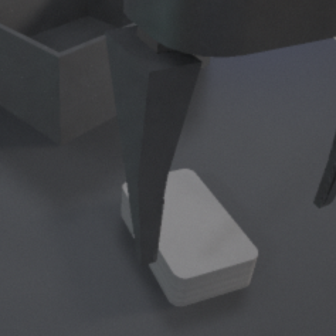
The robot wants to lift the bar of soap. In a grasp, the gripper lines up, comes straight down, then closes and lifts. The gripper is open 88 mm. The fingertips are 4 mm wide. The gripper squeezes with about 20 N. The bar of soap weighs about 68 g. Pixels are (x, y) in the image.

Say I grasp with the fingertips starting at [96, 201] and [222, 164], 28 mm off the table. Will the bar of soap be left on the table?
Yes.
